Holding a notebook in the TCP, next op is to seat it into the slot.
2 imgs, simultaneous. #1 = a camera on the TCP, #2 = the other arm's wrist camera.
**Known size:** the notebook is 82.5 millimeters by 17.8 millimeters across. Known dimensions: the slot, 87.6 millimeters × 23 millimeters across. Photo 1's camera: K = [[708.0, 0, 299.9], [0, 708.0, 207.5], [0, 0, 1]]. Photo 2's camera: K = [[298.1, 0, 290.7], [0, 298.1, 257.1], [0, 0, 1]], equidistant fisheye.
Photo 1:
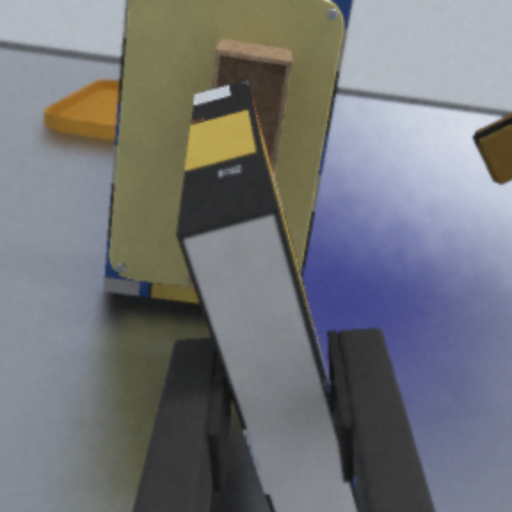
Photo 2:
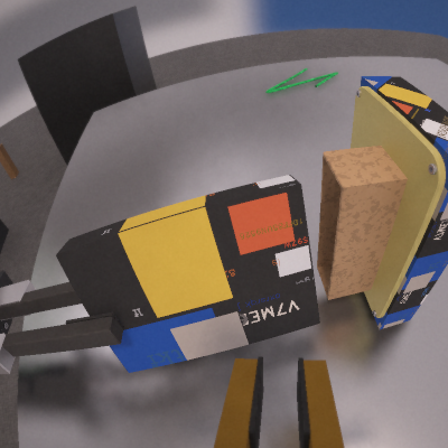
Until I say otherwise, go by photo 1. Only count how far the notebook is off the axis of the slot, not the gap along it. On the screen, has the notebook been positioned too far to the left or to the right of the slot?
It has been positioned too far to the right.

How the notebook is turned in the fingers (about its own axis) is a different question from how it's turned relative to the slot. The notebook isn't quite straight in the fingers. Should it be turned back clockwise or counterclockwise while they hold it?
It should be turned back clockwise, 11 degrees.

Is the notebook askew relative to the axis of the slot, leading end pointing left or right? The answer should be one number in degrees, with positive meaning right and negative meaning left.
-4

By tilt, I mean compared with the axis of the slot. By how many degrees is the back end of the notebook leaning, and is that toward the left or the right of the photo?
4°, toward the right.

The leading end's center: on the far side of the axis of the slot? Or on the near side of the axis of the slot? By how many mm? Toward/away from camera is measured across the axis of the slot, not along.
2.4 mm to the far side

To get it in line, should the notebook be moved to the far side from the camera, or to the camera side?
To the camera side, 2.4 mm.

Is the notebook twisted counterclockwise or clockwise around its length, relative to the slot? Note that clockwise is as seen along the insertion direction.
counterclockwise

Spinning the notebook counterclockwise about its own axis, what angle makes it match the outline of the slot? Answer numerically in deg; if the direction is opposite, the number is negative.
-23
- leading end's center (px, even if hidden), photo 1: [254, 200]
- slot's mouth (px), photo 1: [237, 181]
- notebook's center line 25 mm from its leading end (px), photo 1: [258, 228]
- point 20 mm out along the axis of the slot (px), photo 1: [234, 199]
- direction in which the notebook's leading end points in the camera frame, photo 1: [-0.11, -0.35, 0.93]
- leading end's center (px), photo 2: [307, 255]
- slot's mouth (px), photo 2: [326, 237]
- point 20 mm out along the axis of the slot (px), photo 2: [290, 245]
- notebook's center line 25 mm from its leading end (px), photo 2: [260, 267]
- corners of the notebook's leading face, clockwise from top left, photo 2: [291, 175], [301, 183], [320, 322], [310, 305]
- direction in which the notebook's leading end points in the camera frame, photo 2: [0.95, -0.26, 0.15]
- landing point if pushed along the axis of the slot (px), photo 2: [330, 250]
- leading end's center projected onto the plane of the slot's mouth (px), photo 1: [255, 189]
